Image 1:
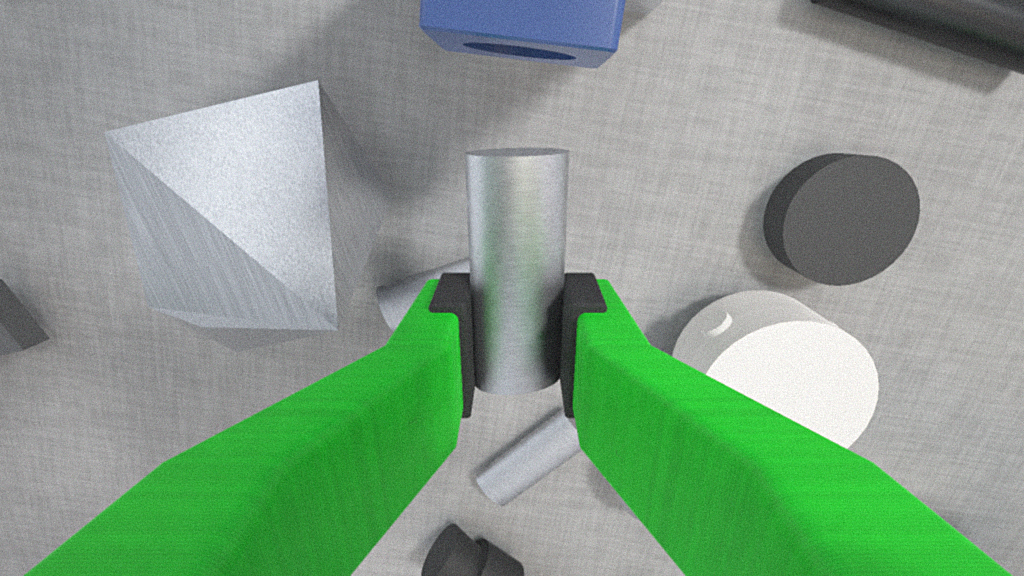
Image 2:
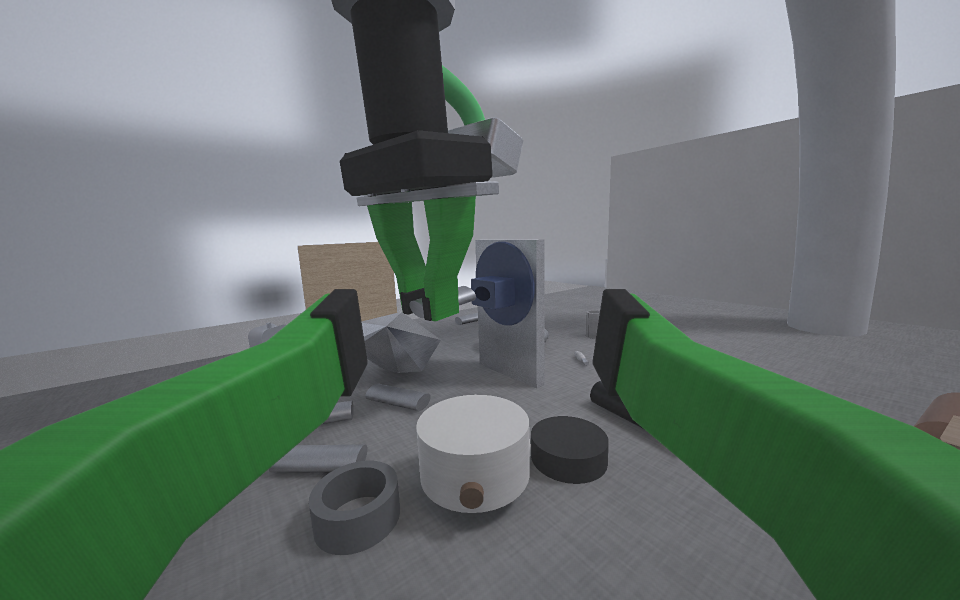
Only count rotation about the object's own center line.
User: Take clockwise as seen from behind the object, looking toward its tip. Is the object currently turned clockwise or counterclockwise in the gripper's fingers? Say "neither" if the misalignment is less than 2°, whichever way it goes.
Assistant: clockwise
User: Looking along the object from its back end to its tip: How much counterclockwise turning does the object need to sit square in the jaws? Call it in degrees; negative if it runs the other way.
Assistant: 13
